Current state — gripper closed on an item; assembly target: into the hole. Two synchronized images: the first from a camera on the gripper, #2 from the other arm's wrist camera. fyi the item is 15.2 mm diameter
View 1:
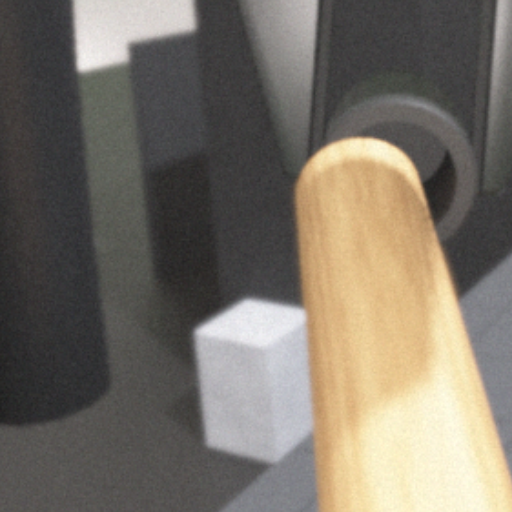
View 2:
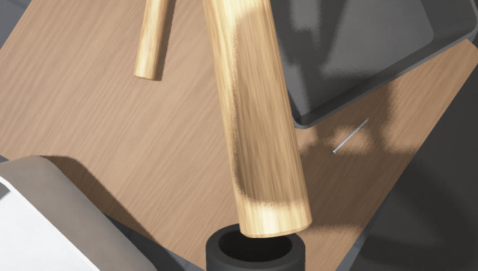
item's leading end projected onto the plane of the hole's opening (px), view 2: (276, 239)
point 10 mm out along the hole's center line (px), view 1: (395, 201)

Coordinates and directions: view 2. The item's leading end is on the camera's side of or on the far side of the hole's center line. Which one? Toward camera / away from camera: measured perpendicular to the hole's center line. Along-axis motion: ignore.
far side

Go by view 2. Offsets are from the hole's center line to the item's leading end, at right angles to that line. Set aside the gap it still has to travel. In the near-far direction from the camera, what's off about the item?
It's too far from the camera.
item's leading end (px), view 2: (276, 229)
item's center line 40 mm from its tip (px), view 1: (401, 423)
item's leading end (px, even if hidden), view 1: (357, 190)

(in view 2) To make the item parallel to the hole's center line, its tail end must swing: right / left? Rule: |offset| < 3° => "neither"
right

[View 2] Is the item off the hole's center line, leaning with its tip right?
yes
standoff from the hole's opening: 2.2 mm

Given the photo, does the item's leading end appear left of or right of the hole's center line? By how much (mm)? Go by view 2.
right, 4.6 mm

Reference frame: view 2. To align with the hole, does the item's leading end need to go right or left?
left

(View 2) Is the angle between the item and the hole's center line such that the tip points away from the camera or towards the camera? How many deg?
towards, 14.8°

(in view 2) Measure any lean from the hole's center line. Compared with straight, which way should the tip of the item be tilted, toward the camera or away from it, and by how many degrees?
Away from the camera, 14.8°
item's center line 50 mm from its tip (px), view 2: (237, 9)
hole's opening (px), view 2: (255, 241)
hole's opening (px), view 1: (395, 181)
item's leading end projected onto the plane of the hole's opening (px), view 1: (358, 186)

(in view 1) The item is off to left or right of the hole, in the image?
Left
